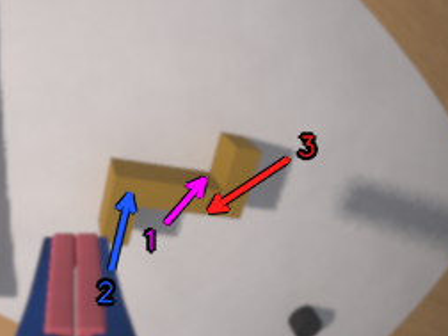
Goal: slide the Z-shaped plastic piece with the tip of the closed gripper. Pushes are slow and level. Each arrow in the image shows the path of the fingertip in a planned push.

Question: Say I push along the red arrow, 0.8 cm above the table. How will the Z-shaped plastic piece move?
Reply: It slides, and turns clockwise by about 15° (seen from above).
